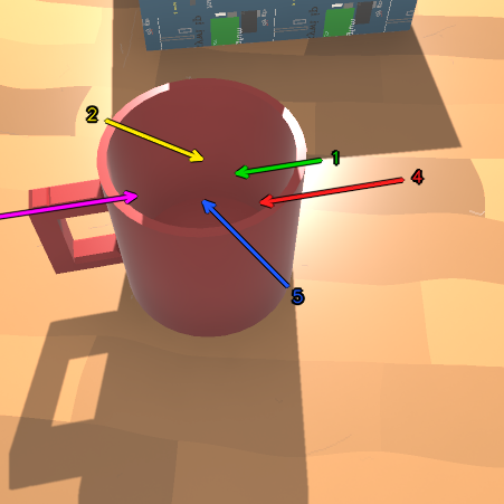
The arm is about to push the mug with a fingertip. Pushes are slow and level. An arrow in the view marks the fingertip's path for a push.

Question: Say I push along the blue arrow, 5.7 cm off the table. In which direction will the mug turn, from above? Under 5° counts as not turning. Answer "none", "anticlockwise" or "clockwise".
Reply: none
